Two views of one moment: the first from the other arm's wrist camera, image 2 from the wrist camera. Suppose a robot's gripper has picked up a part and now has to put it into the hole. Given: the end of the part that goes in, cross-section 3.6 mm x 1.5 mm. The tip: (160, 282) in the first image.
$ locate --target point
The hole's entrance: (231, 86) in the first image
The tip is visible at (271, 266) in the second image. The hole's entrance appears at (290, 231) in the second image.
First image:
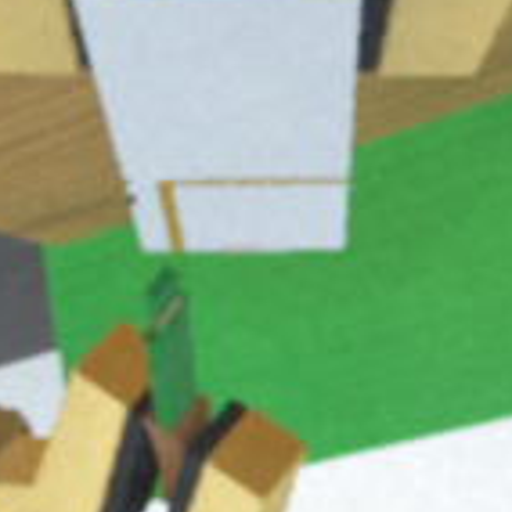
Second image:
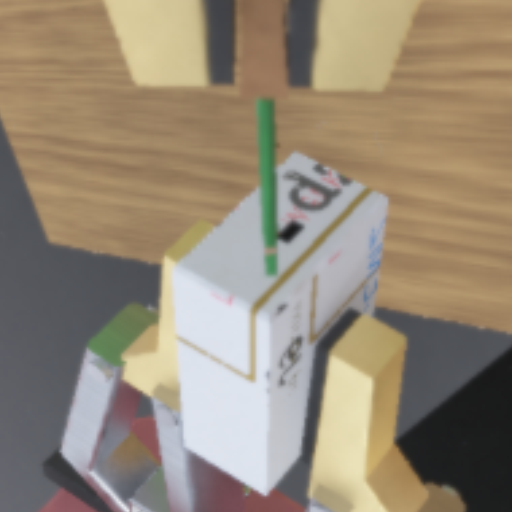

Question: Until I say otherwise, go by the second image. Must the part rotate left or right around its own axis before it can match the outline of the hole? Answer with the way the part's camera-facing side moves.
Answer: Left

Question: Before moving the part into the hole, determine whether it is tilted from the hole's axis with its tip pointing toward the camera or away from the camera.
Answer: Away

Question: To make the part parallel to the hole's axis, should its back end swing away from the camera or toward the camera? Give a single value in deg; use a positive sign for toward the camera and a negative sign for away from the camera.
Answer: -5.8

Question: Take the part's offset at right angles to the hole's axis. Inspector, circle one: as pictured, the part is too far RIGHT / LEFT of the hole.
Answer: Left

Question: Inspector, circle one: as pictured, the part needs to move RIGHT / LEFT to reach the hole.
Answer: Right

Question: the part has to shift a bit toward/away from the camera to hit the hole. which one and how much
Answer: away, 15.3 mm

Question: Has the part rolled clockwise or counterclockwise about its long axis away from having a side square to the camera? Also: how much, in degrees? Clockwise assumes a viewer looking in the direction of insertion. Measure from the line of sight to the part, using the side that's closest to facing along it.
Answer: Unclear from this view: somewhere between 20.0 degrees clockwise and 14.0 degrees counterclockwise. I'd look again from closer, or from another side.

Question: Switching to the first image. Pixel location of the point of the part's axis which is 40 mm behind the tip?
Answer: (181, 435)

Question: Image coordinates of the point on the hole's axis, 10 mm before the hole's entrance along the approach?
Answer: (236, 135)

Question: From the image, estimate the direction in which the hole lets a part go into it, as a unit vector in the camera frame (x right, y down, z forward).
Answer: [-0.04, -0.23, -0.97]

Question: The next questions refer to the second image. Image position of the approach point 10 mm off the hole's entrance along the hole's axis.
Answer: (292, 178)

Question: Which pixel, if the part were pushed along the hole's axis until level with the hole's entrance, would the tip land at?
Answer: (270, 315)

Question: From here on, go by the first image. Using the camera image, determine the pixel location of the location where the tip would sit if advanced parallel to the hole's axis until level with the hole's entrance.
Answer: (150, 245)
